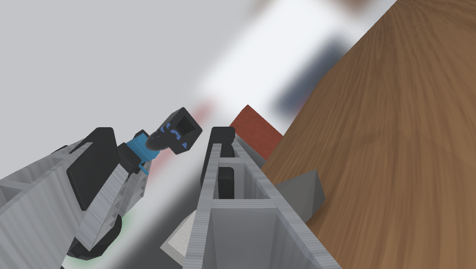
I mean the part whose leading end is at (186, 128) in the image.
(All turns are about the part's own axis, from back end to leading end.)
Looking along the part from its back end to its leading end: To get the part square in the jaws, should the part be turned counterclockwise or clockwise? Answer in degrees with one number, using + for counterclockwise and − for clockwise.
+11
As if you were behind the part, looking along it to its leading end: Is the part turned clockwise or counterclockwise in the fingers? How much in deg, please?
clockwise, 11°
